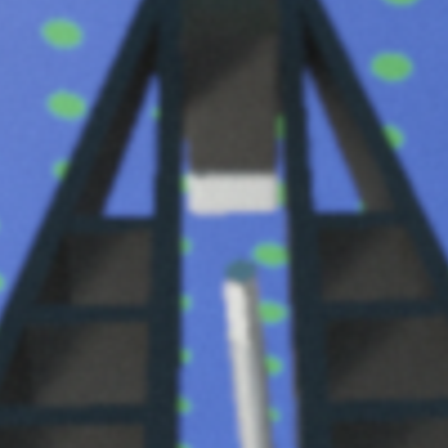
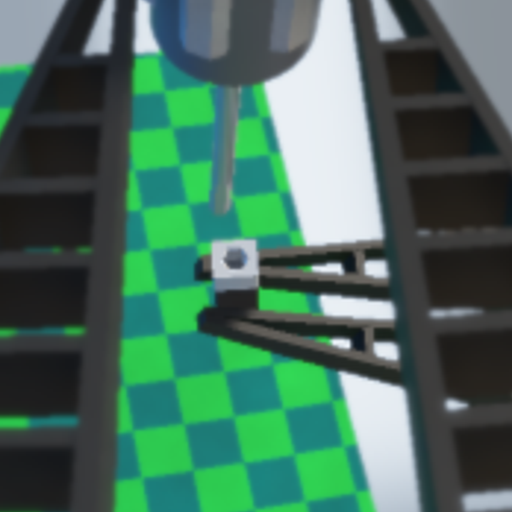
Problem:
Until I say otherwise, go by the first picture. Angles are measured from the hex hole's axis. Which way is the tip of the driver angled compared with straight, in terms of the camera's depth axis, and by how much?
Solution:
Away from the camera, 4°
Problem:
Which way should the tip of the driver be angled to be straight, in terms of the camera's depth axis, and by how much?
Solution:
Toward the camera, 4°
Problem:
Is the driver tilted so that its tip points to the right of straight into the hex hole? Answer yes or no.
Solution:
no
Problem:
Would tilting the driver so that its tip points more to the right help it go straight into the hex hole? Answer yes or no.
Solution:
yes
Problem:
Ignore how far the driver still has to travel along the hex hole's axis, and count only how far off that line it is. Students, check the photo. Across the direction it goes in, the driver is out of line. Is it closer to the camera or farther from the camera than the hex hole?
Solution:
Farther
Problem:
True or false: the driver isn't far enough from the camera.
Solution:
False
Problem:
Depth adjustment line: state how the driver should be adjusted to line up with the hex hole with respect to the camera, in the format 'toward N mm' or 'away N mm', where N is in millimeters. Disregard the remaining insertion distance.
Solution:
toward 1.8 mm
